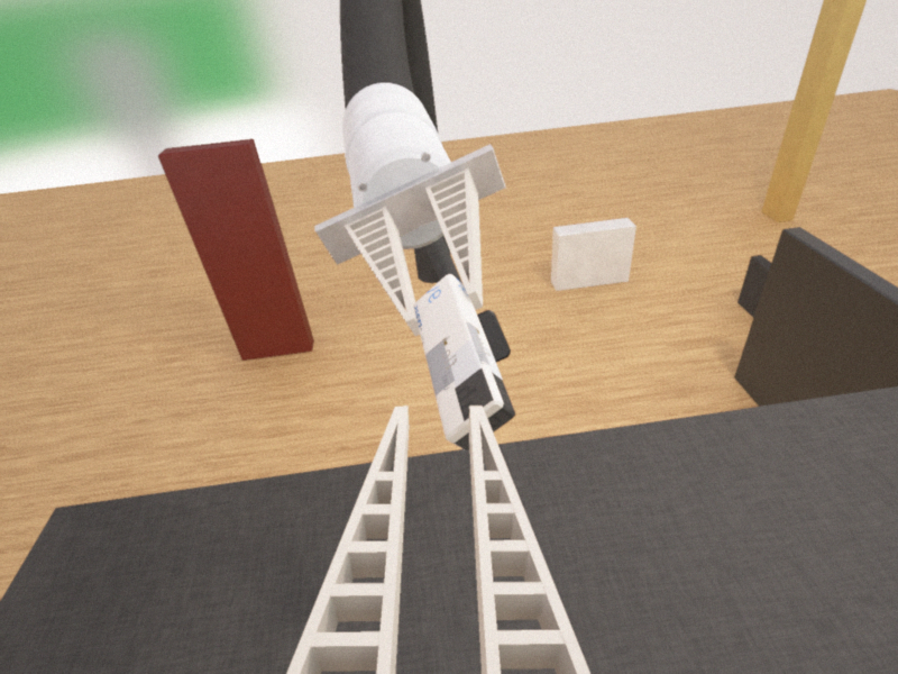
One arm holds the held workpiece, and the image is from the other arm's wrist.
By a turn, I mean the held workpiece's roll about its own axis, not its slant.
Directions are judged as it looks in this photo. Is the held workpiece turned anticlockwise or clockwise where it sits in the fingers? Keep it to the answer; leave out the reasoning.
Anticlockwise

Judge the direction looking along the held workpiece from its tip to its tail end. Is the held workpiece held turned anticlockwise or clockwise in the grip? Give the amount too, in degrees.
Anticlockwise, 21°

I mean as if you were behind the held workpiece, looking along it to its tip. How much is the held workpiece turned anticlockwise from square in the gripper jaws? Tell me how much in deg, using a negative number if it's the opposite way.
-21
